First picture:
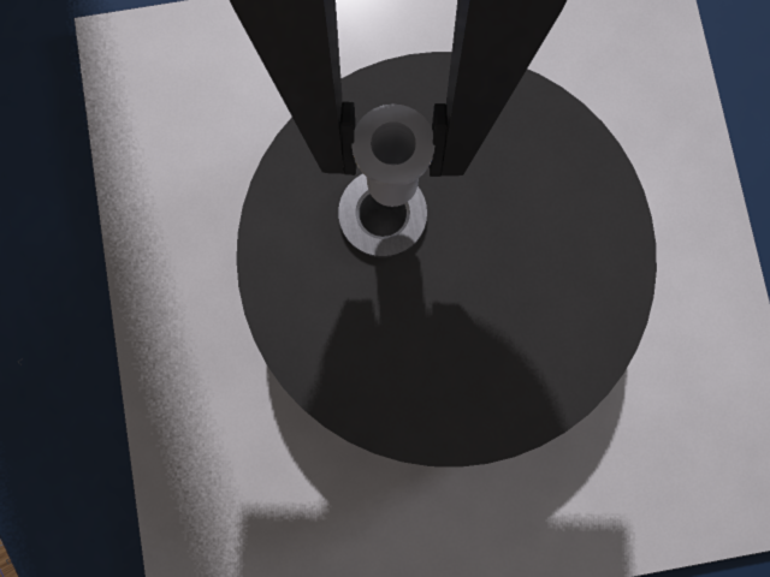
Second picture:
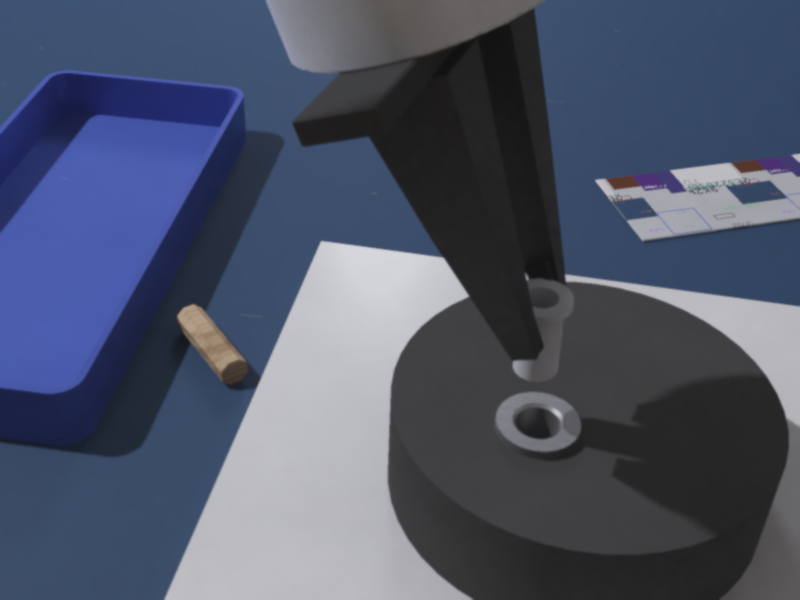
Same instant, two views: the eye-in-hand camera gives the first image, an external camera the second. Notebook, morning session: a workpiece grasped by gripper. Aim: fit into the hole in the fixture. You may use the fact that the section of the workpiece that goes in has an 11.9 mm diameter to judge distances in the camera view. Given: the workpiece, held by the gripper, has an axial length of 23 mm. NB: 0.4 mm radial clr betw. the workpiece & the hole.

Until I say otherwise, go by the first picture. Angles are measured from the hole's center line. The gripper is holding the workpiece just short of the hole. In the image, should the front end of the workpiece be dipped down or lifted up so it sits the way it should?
up
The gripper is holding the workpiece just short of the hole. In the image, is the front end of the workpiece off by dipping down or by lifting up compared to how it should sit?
down
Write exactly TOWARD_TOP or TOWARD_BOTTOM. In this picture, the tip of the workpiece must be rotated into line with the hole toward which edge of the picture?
TOWARD_TOP
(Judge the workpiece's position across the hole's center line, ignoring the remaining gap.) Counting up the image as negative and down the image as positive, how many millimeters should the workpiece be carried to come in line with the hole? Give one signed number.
+3.3 mm
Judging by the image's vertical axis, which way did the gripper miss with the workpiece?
Up
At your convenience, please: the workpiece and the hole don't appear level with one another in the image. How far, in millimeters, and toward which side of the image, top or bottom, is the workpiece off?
Toward the top, 3.3 mm
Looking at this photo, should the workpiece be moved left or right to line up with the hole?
It should be moved left.
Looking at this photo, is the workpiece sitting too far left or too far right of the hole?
It's sitting too far right.
